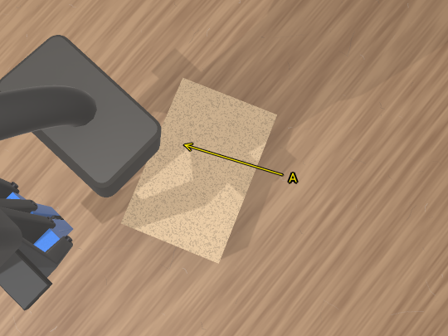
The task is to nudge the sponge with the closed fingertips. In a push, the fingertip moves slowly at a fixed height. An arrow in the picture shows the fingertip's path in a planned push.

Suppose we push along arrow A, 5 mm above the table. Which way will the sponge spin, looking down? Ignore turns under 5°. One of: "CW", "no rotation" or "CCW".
CCW
